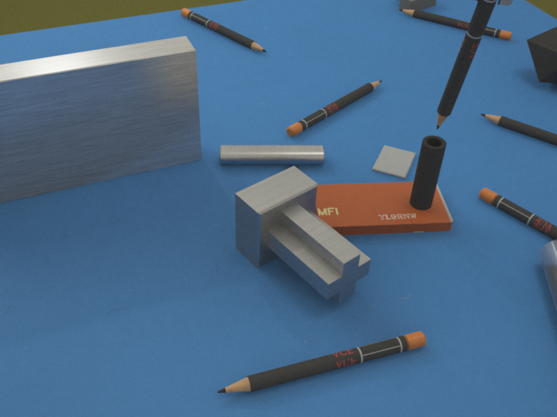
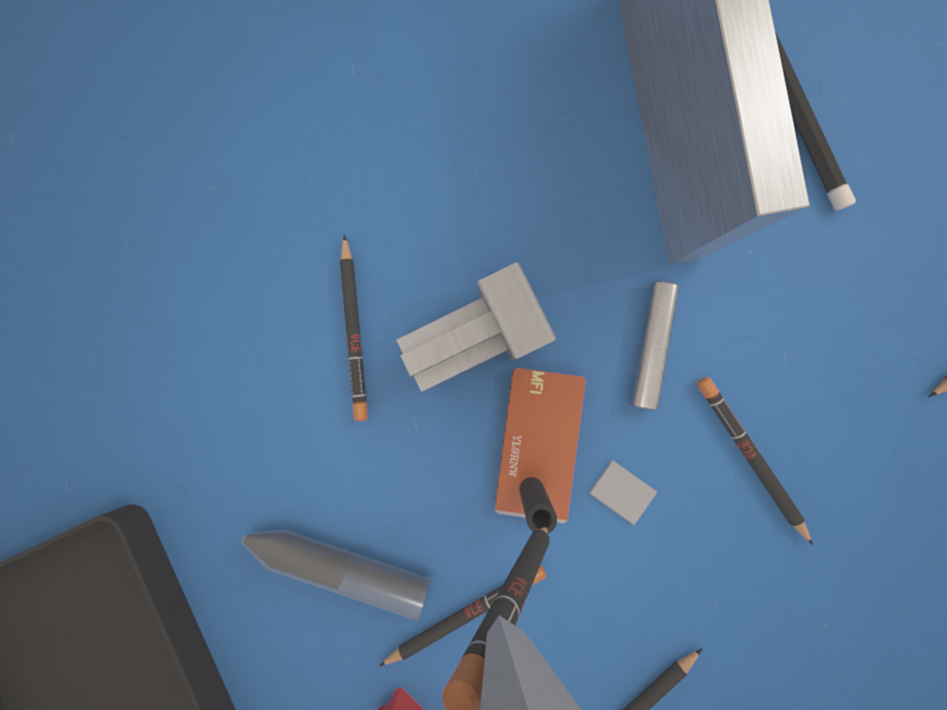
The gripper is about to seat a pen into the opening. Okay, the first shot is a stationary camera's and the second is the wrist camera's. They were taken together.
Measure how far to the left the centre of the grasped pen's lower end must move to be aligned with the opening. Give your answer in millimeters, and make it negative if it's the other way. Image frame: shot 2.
1
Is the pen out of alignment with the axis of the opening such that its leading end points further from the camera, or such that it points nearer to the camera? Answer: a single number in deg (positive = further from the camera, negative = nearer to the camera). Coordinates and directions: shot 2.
8
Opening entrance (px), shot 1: (434, 141)
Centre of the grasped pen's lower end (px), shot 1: (437, 128)
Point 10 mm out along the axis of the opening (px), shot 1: (437, 127)
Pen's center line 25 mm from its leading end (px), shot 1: (449, 98)
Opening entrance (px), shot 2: (541, 519)
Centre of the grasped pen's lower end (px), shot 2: (545, 527)
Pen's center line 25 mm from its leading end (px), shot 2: (535, 548)
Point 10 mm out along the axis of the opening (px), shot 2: (544, 528)
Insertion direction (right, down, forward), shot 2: [0.04, 0.02, 1.00]
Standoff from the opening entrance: 8 mm
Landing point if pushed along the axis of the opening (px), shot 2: (543, 520)
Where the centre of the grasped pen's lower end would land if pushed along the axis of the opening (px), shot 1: (434, 141)
